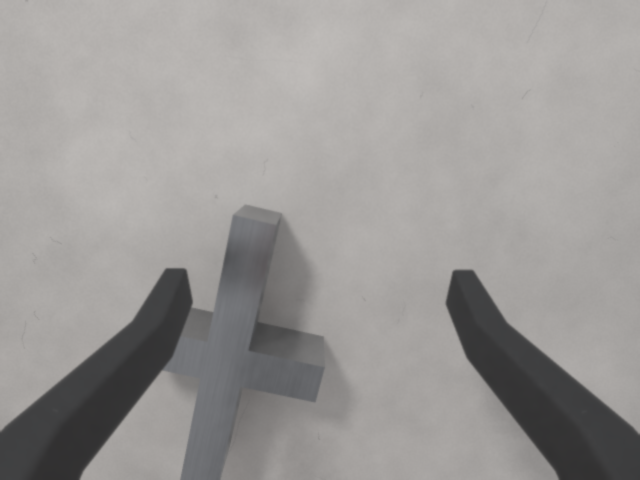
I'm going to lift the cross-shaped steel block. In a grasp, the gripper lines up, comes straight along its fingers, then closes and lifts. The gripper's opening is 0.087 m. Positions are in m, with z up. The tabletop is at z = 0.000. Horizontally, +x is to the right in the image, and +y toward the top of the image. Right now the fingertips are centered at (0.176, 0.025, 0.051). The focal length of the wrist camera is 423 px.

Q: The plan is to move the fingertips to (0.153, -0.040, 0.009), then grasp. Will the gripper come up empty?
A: No.

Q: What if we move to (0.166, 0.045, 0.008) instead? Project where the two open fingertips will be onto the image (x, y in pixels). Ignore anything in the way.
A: (191, 210) and (396, 211)
